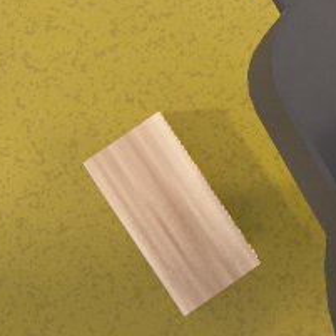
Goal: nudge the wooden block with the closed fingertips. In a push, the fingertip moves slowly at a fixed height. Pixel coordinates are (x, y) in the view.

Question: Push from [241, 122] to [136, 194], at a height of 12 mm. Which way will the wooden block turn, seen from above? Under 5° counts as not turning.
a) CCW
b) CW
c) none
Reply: a
